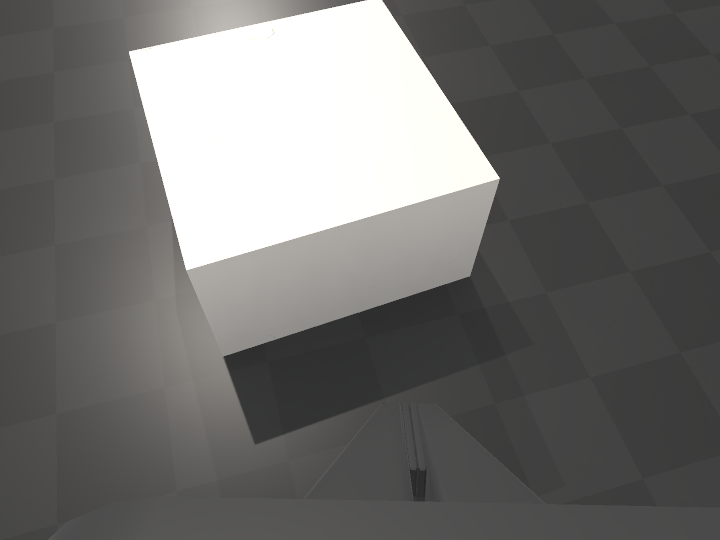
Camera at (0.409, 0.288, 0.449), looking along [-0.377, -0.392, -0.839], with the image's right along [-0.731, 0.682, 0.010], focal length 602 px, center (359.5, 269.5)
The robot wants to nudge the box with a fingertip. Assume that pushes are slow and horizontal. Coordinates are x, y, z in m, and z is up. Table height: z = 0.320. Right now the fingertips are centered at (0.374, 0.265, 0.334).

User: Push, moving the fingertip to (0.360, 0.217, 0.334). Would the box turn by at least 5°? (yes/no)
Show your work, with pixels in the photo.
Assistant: The push goes from (408, 414) to (300, 231).
In the photo, it goes mostly up.
The center of mass is at (305, 167). Projected to the push's height, it's at (306, 180).
The push's line passes left of the center of mass.
Pushing up, left of the center of mass, turns it clockwise.
Answer: yes

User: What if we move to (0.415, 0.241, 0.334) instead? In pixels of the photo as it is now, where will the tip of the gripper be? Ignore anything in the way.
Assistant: (160, 468)

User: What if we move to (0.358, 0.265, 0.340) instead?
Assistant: (464, 353)

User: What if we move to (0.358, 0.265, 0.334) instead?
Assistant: (462, 363)

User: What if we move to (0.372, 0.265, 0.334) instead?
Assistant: (414, 409)

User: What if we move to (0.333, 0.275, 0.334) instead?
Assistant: (572, 323)
